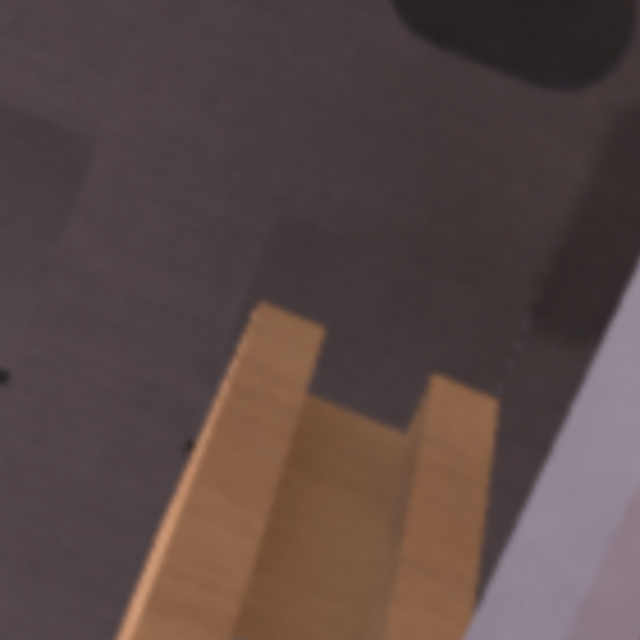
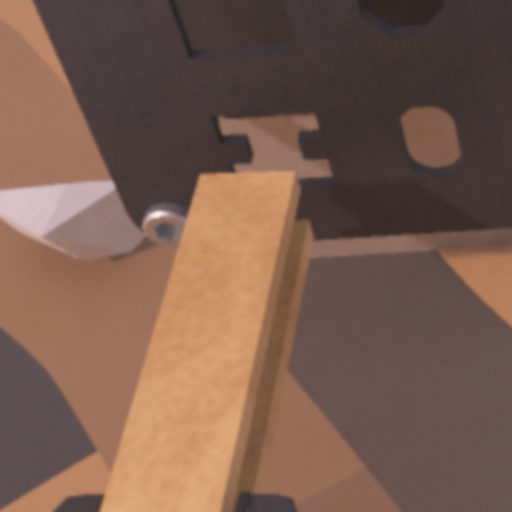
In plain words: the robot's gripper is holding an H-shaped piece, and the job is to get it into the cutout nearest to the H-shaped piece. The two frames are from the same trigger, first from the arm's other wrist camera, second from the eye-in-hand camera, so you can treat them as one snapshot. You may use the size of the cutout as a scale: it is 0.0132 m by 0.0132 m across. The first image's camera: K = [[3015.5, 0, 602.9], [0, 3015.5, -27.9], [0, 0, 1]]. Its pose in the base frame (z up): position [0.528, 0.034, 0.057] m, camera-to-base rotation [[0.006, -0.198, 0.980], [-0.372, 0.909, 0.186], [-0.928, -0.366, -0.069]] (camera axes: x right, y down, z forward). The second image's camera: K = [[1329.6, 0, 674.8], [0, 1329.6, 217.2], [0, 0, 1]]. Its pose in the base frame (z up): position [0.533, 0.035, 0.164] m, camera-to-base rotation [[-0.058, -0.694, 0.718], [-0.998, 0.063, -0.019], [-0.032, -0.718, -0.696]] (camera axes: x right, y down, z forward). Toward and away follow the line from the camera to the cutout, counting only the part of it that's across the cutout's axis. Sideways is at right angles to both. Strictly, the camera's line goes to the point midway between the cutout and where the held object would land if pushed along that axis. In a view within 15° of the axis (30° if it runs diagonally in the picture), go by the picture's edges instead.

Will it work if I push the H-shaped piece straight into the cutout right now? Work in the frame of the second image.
Yes. It's lined up and straight, so push it straight in.
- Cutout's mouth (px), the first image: (358, 381)
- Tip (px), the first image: (329, 463)
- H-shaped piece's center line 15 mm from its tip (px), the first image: (294, 596)
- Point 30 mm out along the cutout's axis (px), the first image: (292, 636)
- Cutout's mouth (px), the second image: (274, 151)
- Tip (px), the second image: (258, 206)
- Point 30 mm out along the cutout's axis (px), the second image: (233, 322)
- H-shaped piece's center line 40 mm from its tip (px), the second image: (193, 470)
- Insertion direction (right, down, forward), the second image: [-0.06, -0.69, 0.72]
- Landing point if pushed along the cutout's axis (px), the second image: (272, 150)
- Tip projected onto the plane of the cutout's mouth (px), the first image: (350, 383)
